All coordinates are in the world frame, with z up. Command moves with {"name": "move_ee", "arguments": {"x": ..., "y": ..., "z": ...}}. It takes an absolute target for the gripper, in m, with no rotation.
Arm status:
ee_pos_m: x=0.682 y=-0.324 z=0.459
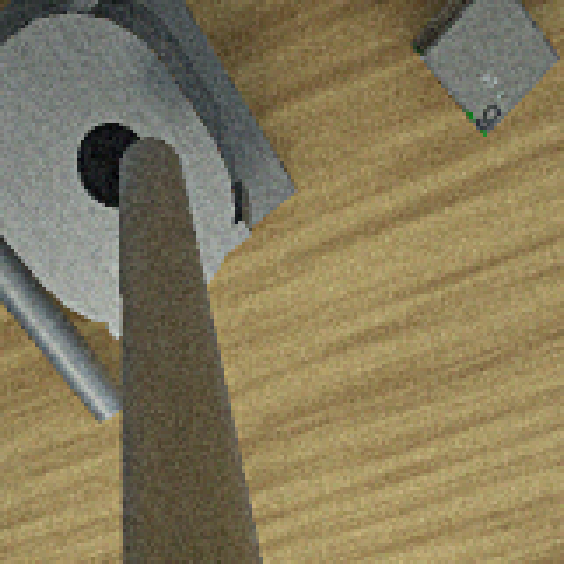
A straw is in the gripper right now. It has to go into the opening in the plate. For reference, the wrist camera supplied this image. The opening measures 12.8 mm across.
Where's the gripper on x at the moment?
0.682
